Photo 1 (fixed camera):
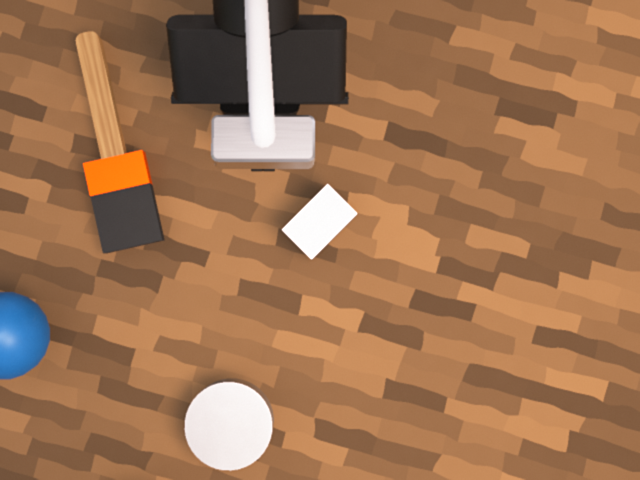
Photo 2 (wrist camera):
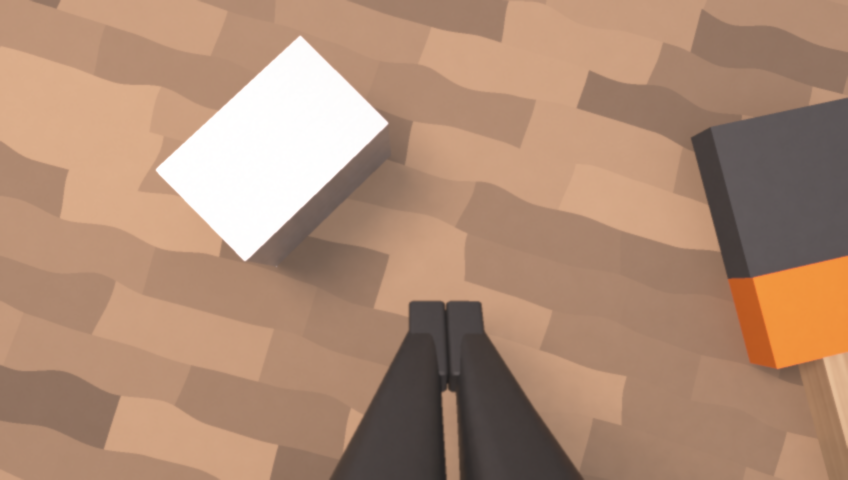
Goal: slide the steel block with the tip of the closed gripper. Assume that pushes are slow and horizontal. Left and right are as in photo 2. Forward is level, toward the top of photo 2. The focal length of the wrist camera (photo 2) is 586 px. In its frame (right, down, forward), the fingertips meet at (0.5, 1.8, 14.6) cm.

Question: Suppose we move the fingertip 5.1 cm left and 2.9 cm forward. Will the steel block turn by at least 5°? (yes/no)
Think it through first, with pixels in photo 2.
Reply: The push goes from (444, 310) to (242, 195).
In photo 2, it goes mostly left.
The center of mass is at (287, 161). Projected to the push's height, it's at (277, 151).
The push's line passes below the center of mass.
Pushing left, below the center of mass, turns it clockwise.
Answer: yes

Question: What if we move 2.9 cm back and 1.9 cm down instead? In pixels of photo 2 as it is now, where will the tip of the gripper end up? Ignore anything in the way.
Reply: (440, 413)
